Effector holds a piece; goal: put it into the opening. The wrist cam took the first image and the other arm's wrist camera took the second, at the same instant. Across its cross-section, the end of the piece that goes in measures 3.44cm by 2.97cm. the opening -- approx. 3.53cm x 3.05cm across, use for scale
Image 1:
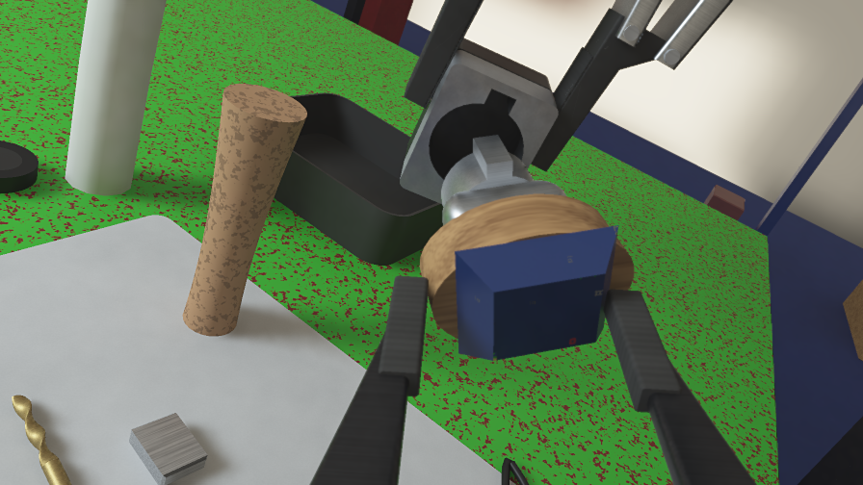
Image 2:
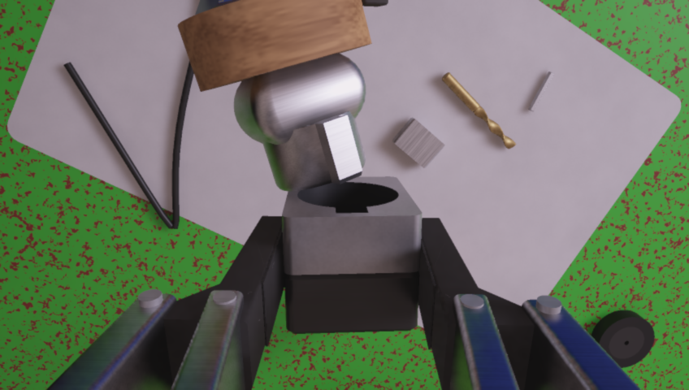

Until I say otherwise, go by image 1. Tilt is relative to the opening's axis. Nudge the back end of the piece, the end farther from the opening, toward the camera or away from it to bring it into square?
Toward the camera

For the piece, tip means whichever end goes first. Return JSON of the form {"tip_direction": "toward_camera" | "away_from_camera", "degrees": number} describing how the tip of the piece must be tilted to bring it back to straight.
{"tip_direction": "away_from_camera", "degrees": 6}

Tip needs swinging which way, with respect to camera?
Away from the camera.

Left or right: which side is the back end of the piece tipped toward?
Right

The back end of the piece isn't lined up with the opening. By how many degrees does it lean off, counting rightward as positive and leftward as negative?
+14°

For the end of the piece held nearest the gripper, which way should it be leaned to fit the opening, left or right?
left

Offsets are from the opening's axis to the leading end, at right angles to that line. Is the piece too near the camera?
No

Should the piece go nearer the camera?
Yes

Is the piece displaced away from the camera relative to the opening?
Yes

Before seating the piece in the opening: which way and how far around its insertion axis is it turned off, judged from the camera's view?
counterclockwise 27°

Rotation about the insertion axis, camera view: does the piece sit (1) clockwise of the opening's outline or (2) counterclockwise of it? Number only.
2

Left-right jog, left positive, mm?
2.6 mm

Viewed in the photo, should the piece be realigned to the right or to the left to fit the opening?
Left
